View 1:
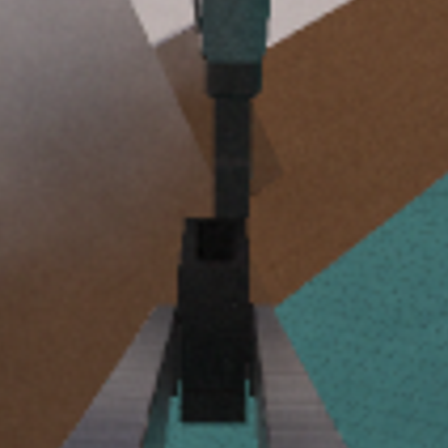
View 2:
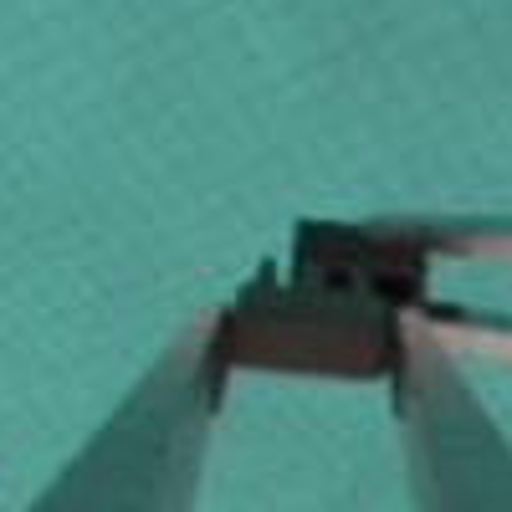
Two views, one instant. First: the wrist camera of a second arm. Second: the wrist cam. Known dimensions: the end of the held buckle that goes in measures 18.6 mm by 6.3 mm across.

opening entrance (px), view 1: [215, 240]
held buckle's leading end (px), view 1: [231, 202]
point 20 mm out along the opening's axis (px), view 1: [215, 126]
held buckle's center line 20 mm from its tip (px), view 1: [233, 91]
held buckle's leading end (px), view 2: [312, 278]
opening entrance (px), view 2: [357, 292]
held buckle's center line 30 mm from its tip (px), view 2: [309, 333]
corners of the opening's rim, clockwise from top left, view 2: [303, 268], [415, 278], [410, 316], [300, 306]
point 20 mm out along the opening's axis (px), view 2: [360, 327]
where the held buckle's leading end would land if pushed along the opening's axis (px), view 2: [312, 272]
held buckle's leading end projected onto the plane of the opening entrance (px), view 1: [231, 224]
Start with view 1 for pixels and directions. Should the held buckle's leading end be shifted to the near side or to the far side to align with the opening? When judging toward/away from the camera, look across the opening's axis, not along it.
near side
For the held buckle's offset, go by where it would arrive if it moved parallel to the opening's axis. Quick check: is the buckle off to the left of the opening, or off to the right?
It's off to the right.
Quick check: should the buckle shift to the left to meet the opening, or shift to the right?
It should shift to the left.
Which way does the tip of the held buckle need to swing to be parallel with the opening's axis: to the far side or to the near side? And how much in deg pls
0°
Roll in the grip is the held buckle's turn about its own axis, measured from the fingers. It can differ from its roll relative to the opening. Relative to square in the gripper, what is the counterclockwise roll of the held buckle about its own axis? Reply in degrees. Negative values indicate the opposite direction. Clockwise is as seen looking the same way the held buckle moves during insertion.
-5
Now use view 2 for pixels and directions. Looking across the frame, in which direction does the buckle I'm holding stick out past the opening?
To the left.
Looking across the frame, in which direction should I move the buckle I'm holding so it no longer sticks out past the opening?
To the right.
